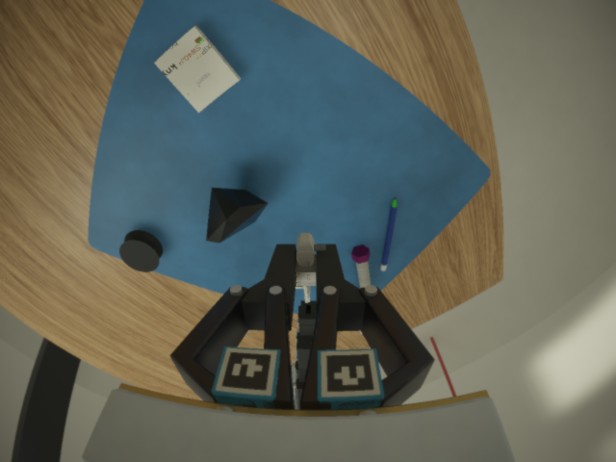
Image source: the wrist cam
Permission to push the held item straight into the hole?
Yes. It's lined up and straight, so guide it straight in.

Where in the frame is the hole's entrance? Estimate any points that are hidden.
(308, 309)

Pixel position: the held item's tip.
(307, 298)

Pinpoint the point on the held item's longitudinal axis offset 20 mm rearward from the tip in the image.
(306, 274)

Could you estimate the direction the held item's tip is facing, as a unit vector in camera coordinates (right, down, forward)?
[0.03, 0.77, 0.64]

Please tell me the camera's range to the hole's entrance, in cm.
16.6 cm

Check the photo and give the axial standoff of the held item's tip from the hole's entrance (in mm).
11

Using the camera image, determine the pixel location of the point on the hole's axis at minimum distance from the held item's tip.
(307, 298)

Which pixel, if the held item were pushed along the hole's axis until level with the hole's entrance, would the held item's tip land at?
(308, 309)
